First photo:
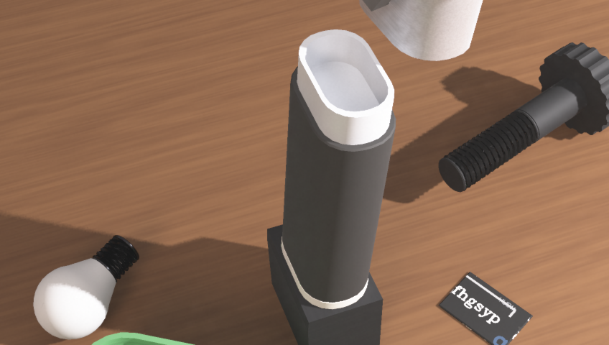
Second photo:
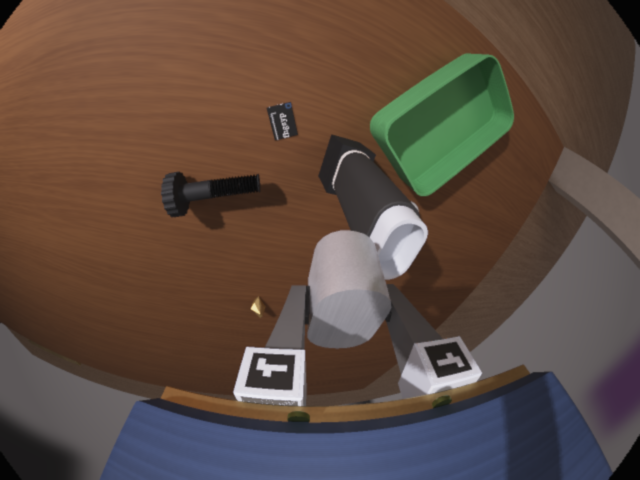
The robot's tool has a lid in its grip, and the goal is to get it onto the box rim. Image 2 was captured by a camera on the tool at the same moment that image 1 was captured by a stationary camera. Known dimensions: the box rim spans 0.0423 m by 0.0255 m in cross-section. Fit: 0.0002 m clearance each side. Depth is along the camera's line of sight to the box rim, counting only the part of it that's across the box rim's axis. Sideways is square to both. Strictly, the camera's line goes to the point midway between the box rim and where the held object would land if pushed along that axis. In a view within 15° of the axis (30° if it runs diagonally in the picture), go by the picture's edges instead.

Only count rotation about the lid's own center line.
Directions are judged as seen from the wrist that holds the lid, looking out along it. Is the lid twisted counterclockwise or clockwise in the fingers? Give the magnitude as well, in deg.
Clockwise, 9 deg
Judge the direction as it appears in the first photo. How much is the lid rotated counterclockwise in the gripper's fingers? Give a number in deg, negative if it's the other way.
-9
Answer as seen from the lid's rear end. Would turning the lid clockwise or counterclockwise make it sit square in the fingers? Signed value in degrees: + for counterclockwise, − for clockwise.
9
